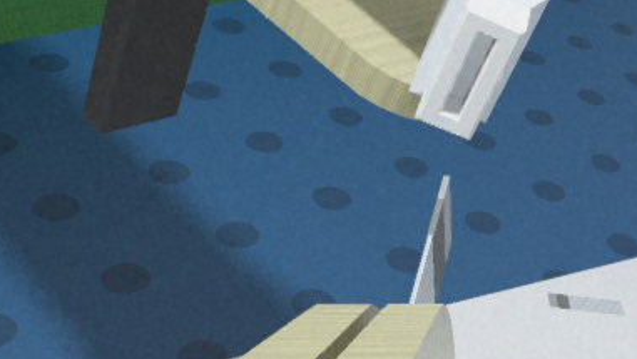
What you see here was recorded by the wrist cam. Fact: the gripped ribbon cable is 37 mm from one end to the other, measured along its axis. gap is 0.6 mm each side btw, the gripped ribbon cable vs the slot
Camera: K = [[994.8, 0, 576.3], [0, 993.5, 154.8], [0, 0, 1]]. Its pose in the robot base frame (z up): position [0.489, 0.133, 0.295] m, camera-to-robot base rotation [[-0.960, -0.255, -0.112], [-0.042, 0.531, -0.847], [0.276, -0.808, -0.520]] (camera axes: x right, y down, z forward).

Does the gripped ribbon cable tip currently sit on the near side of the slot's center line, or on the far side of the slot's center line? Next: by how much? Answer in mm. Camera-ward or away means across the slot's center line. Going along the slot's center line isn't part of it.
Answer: Far side, 16.5 mm

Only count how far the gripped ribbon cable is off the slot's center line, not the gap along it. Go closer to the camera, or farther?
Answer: Closer.

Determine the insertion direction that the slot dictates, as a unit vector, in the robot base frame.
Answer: [0.00, -1.00, 0.07]

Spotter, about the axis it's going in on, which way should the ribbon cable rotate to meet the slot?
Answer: Clockwise

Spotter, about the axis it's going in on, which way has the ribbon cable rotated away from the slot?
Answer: Counterclockwise

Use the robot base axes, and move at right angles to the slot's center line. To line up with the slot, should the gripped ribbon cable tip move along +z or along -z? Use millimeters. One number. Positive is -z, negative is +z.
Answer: -16.4

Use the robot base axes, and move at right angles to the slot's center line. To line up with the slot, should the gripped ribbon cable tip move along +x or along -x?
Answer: +x

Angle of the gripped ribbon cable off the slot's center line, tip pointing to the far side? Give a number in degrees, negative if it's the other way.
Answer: 0

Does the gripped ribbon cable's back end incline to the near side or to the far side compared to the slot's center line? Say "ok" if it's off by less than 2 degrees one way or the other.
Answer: ok

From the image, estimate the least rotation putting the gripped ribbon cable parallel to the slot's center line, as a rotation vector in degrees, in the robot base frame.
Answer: [0, 0, 0]

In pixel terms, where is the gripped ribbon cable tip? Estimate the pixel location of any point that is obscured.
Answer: [447, 209]

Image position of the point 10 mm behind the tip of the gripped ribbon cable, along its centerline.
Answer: [431, 269]

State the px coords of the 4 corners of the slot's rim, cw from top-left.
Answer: [479, 33], [496, 41], [457, 119], [441, 112]

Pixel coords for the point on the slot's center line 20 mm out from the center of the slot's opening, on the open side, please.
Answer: [434, 195]

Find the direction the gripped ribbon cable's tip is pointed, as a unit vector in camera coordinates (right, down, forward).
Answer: [0.06, -0.58, 0.81]

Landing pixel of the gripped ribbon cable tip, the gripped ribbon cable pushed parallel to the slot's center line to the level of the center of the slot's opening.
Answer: [450, 199]

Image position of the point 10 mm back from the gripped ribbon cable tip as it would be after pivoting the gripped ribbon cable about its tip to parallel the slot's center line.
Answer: [431, 269]

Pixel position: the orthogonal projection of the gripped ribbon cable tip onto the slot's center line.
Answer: [465, 87]

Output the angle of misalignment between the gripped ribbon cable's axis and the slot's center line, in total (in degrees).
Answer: 0 degrees
